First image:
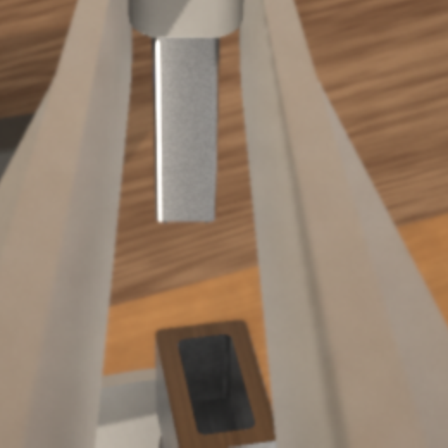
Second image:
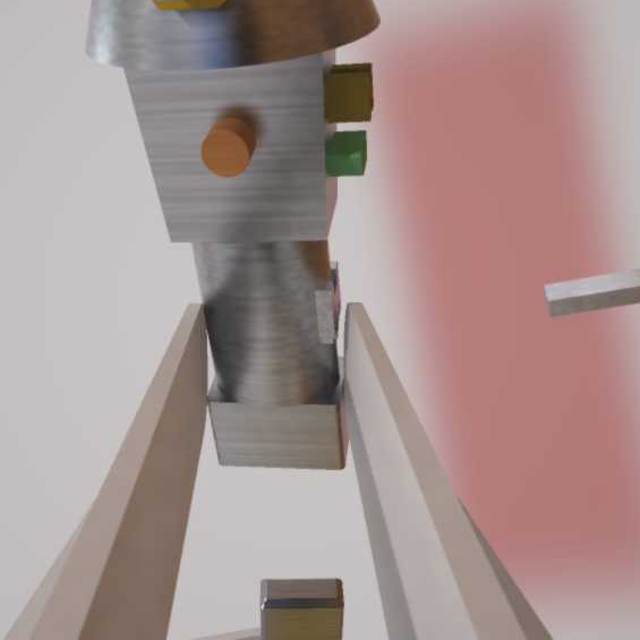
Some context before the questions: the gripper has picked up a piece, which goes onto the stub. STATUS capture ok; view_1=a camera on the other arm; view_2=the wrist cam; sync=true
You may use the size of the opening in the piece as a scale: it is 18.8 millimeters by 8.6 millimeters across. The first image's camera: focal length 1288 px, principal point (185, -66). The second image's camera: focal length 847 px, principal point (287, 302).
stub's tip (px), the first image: (185, 180)

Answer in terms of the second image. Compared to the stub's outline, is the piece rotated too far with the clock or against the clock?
with
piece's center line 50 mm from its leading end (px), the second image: (256, 218)
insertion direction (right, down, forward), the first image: [0.00, -0.84, -0.55]
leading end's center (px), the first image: (215, 382)
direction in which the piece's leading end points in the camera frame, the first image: [0.01, -0.89, -0.46]
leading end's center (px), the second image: (286, 443)
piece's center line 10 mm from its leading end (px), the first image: (214, 429)
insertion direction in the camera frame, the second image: [0.00, 0.85, 0.53]
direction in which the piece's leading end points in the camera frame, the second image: [0.10, 0.84, 0.53]
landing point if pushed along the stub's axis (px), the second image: (286, 572)
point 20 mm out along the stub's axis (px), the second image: (302, 523)

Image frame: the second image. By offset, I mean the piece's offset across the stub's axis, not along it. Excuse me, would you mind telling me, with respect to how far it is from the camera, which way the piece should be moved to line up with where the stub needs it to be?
Nearer the camera

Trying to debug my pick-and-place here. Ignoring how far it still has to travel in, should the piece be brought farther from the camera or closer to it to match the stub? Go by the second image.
Closer

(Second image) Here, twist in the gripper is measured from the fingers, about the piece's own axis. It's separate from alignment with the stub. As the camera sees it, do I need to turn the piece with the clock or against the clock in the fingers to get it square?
against

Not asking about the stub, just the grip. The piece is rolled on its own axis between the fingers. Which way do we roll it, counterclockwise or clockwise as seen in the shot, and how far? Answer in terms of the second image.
Counterclockwise, 10°
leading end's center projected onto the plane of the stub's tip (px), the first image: (218, 198)
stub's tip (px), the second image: (301, 588)

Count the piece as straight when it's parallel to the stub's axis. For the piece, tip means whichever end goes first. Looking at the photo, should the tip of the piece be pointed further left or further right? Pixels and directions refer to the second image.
It should be pointed further left.

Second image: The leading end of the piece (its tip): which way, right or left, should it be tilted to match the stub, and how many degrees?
Left, 6°

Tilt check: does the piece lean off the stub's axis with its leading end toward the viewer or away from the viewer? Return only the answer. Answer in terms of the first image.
away

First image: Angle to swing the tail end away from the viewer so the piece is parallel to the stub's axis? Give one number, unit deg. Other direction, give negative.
+6

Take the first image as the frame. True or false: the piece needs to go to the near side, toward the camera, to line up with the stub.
False
